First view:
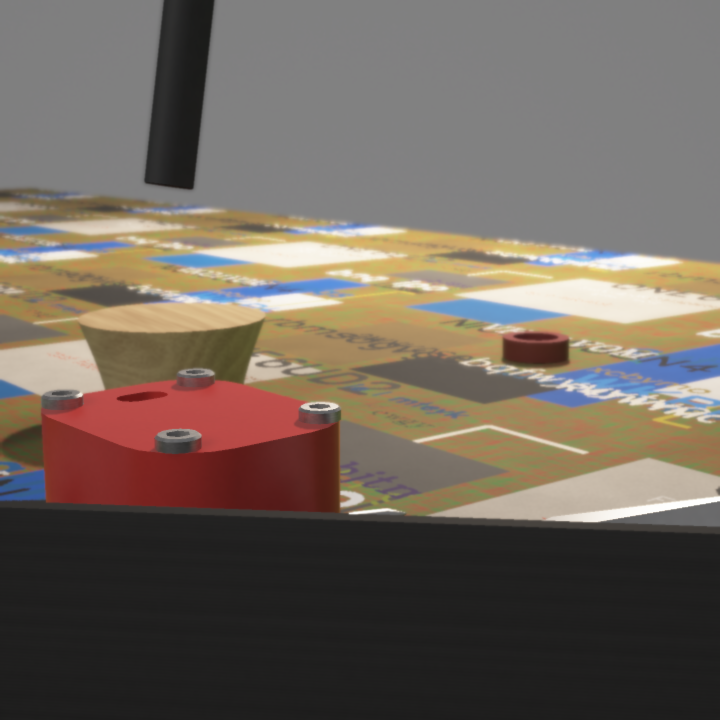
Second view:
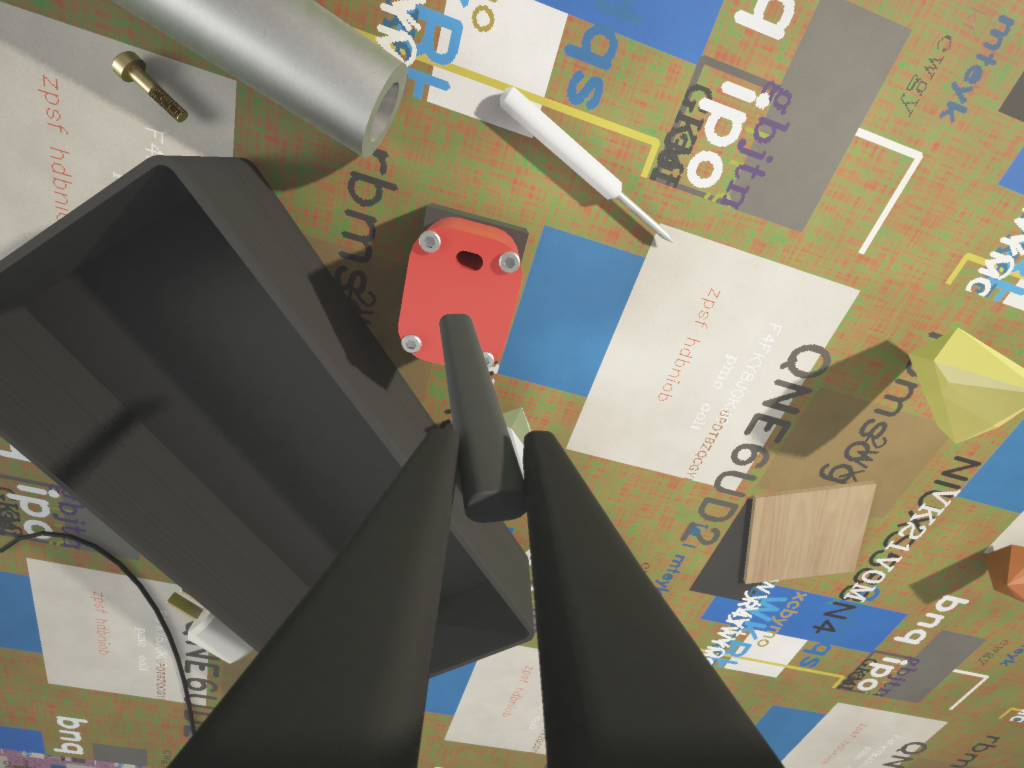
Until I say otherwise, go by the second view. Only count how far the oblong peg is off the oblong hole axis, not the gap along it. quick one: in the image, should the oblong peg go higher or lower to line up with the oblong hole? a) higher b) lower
a
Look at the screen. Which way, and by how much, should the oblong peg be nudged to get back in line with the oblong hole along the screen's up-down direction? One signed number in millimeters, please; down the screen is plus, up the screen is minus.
-9.3 mm
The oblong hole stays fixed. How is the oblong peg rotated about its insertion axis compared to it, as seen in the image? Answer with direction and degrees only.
counterclockwise 12 degrees
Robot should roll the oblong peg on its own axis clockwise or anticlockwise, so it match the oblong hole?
clockwise
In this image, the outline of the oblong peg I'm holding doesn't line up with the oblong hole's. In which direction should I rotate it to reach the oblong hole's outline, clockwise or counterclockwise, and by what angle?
Clockwise, 12°.
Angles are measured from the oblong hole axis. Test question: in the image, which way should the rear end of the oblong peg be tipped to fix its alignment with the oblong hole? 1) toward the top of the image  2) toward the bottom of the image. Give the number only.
1
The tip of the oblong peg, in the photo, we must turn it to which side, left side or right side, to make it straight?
right
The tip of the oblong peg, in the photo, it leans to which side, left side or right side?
left
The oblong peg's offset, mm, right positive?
-1.9 mm
